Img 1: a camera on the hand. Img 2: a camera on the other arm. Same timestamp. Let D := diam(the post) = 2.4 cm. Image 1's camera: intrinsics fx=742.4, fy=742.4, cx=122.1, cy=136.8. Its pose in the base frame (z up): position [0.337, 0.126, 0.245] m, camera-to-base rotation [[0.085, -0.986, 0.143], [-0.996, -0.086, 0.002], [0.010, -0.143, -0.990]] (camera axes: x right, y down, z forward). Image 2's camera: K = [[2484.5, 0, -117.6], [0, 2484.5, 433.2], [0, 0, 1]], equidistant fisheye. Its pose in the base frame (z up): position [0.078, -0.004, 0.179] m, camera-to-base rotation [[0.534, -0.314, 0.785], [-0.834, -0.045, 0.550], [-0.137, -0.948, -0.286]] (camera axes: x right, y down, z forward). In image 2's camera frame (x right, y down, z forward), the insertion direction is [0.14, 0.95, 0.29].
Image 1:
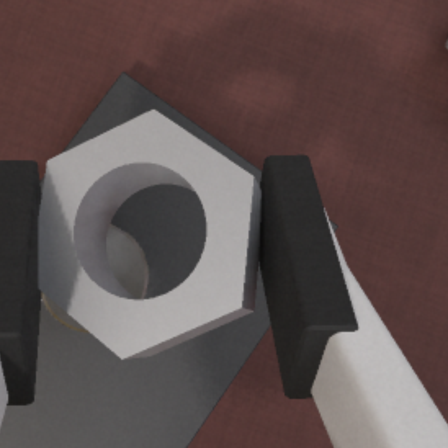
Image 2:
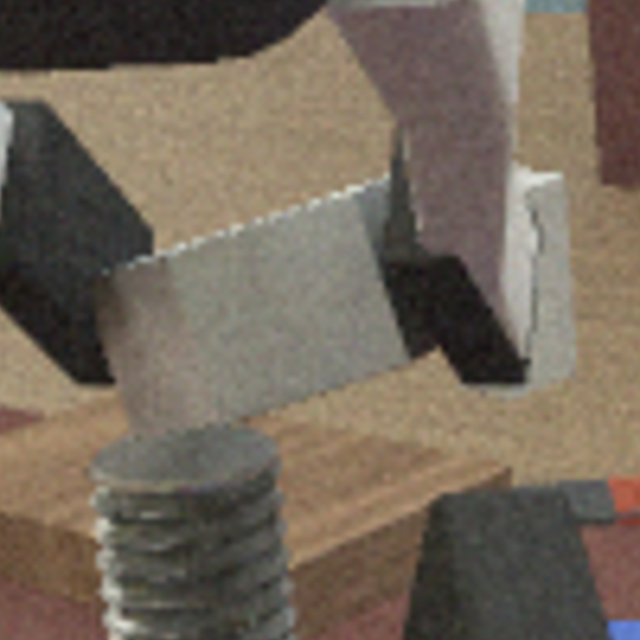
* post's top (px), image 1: (93,277)
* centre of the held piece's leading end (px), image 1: (163,243)
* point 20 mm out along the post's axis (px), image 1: (89,281)
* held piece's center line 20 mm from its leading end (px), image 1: (139,229)
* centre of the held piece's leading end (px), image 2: (309,383)
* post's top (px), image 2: (183,451)
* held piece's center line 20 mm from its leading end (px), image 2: (256,225)
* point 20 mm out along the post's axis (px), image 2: (165,291)
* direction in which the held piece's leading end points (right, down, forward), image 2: [0.32, 0.95, 0.04]
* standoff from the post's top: 6.5 mm
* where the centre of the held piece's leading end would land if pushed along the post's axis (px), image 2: (314,435)
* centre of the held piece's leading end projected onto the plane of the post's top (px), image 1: (161,243)
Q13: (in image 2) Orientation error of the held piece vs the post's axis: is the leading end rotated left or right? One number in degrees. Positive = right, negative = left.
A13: 13
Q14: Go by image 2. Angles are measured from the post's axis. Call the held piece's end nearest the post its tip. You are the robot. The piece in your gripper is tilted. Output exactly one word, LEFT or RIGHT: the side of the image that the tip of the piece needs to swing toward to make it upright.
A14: LEFT
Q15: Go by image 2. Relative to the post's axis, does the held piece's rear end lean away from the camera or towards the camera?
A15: away
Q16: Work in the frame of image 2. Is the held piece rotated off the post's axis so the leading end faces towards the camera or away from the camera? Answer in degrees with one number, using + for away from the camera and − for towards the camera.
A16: -12
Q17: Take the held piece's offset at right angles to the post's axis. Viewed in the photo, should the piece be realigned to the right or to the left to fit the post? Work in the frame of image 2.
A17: Left
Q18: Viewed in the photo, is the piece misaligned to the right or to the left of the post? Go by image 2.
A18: Right
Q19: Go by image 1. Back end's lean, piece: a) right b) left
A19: b
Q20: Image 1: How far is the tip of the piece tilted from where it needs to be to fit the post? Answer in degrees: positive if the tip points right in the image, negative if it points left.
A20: +16°
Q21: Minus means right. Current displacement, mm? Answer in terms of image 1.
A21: -14.4 mm
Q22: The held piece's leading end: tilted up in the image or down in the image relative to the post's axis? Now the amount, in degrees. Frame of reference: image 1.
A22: down, 7 deg
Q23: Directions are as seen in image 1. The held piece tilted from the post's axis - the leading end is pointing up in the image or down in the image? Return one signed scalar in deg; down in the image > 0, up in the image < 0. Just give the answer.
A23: 7
